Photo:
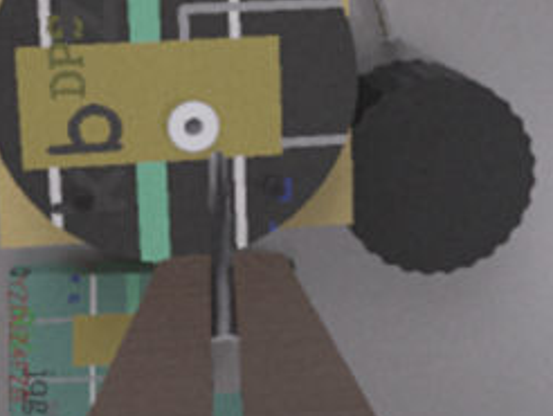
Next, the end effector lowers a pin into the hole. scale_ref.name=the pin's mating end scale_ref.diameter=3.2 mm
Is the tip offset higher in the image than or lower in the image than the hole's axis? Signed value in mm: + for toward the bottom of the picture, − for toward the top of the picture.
-0.3
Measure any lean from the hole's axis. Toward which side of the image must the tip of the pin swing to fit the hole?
Left
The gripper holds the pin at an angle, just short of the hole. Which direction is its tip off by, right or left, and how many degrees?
Right, 2.8 degrees
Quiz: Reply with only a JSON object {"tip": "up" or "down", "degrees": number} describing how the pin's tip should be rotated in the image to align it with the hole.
{"tip": "down", "degrees": 6.6}
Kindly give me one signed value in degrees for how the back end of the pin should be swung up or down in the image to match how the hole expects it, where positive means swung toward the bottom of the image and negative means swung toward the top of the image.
-6.6°
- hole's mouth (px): [193, 127]
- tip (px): [217, 150]
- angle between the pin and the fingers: 0.0 degrees
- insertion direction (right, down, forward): [-0.12, -0.13, 0.98]
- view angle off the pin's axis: 21.4 degrees
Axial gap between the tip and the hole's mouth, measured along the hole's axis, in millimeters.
Hard to tell from nearly end-on: about 9 to 30 mm. A side view would help.
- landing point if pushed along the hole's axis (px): [211, 125]
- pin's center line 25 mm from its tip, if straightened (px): [226, 190]
